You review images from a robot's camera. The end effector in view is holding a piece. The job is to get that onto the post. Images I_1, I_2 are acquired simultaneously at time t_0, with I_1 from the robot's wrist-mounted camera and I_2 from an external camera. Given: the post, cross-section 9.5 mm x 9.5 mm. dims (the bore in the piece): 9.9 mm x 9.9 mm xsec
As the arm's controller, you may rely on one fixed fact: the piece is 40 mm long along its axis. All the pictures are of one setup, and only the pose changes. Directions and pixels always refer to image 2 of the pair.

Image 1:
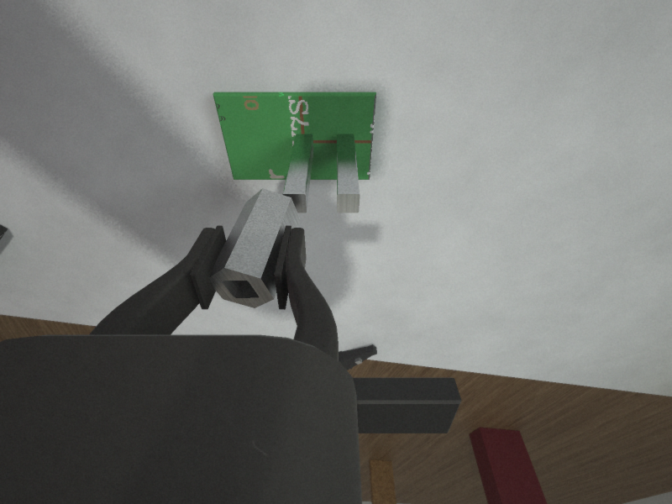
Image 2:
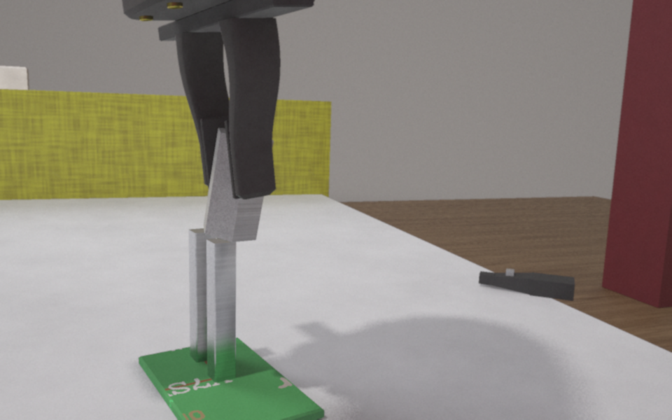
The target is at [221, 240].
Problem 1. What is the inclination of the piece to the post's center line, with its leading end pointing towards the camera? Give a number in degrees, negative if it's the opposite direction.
-6.0

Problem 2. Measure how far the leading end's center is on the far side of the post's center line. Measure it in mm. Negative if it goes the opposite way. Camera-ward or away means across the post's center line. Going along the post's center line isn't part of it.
-8

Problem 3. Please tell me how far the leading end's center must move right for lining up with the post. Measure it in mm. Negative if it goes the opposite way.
-3
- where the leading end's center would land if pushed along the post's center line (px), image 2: [229, 244]

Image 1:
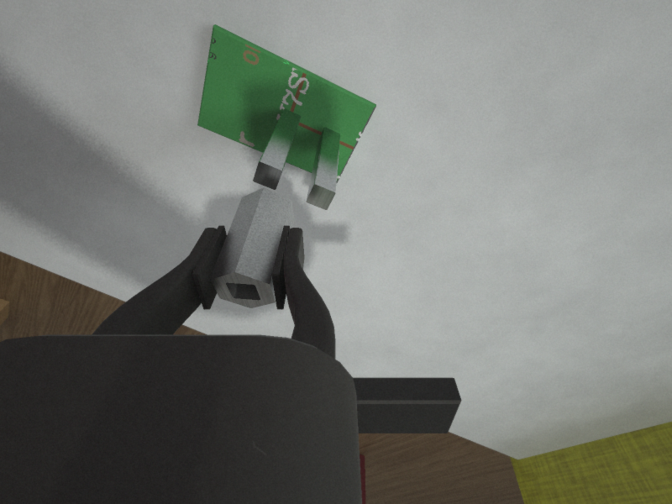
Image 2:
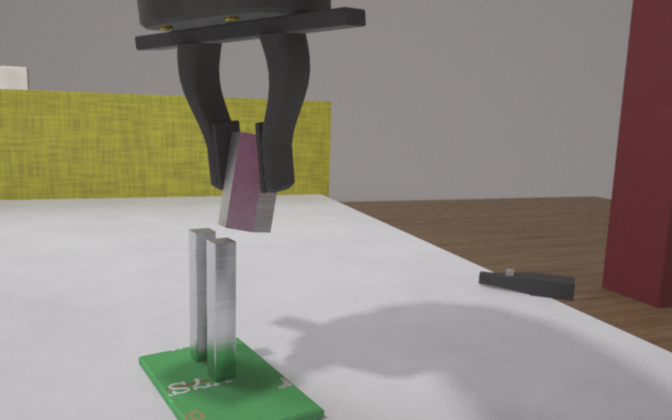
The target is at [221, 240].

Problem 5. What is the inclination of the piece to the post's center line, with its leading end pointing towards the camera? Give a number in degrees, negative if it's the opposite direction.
+5.3

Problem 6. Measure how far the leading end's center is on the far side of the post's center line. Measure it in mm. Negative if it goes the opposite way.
+9

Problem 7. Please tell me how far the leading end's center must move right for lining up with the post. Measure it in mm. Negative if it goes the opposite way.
-9
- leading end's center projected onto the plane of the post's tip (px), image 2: [244, 235]

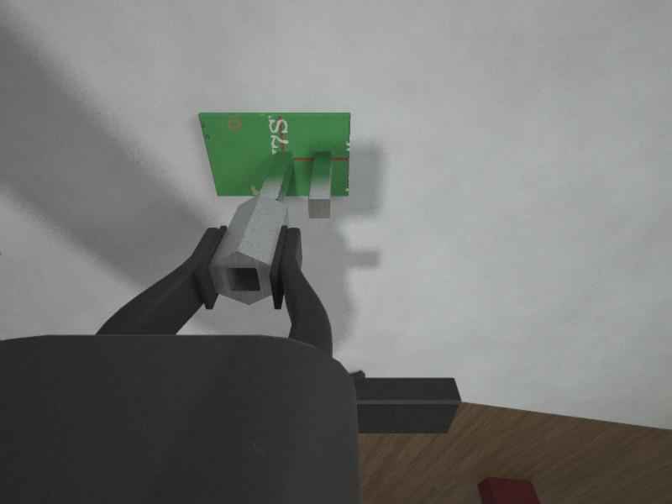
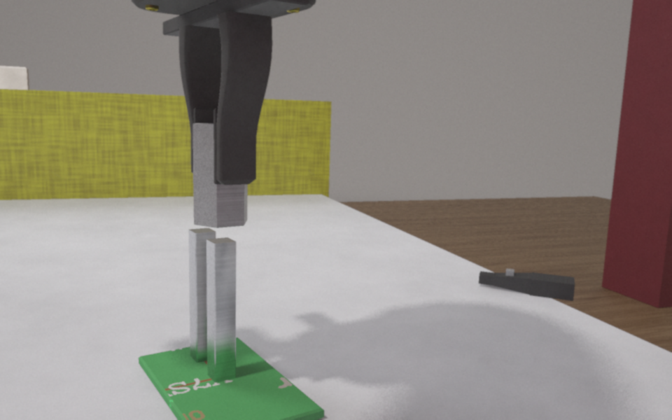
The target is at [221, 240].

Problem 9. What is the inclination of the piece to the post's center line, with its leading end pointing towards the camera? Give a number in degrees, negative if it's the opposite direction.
0.0

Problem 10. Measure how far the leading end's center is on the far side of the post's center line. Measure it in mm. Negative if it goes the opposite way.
0

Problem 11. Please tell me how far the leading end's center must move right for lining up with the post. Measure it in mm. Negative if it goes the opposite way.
0
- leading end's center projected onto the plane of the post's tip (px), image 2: [221, 240]
